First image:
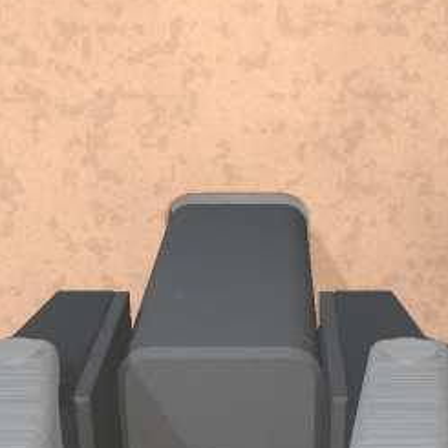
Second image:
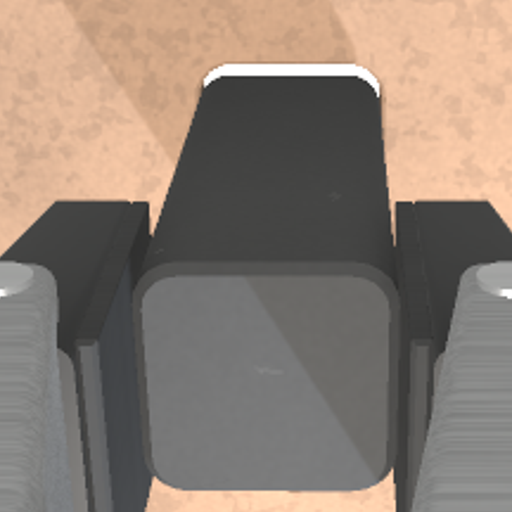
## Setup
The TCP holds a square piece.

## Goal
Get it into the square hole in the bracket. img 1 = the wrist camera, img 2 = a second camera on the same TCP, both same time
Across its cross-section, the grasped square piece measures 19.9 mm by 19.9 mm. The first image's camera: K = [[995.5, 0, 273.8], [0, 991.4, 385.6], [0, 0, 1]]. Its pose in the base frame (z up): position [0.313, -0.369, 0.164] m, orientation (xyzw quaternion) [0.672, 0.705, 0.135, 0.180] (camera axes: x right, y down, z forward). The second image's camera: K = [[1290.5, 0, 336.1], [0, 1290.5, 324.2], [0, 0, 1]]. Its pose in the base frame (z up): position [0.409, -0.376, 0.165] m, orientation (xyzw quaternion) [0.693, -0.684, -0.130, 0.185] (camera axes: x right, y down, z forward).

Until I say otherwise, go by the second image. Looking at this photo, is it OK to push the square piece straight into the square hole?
Yes. It's lined up and straight, so slide it straight in.
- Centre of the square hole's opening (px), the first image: [238, 263]
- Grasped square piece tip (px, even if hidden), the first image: [238, 268]
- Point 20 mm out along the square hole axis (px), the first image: [233, 312]
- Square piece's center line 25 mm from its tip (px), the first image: [232, 333]
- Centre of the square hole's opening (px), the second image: [291, 153]
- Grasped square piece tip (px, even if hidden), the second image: [290, 159]
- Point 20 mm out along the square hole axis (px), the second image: [284, 217]
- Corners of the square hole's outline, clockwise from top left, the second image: [197, 65], [382, 65], [379, 237], [205, 237]
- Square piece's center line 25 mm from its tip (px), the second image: [282, 244]
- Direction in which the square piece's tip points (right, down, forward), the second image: [0.00, -0.44, 0.90]
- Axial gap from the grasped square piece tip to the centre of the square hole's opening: 2 mm
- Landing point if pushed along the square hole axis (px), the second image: [291, 153]
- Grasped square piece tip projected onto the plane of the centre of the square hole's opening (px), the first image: [238, 263]
